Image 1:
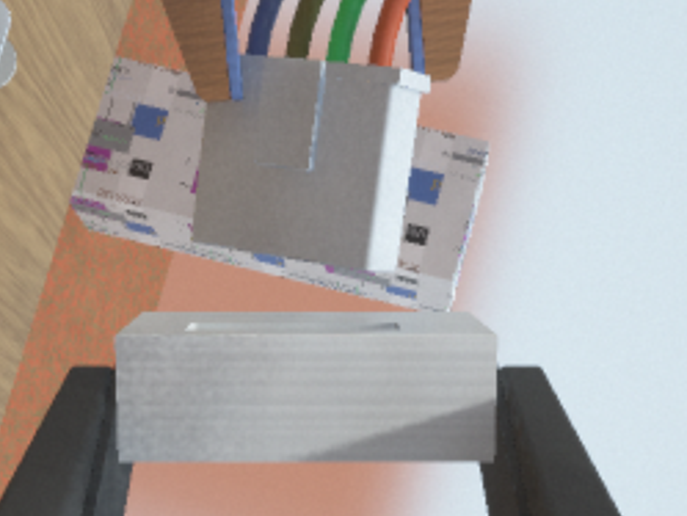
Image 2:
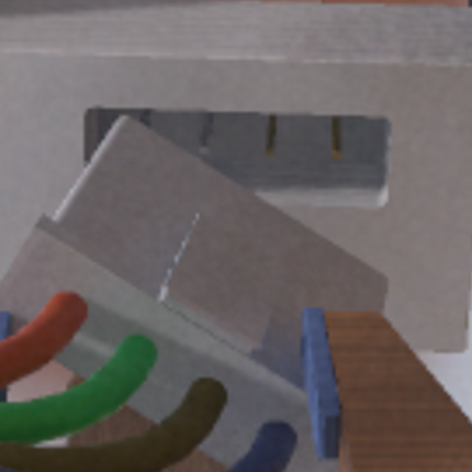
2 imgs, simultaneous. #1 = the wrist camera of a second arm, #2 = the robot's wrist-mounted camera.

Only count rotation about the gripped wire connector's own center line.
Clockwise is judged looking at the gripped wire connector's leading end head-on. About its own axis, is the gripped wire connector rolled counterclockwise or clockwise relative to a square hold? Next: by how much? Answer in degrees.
30° counterclockwise
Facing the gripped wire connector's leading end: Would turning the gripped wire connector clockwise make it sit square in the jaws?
Yes
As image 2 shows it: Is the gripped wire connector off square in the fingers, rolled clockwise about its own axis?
Yes
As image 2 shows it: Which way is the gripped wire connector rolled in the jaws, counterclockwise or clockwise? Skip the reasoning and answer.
Clockwise
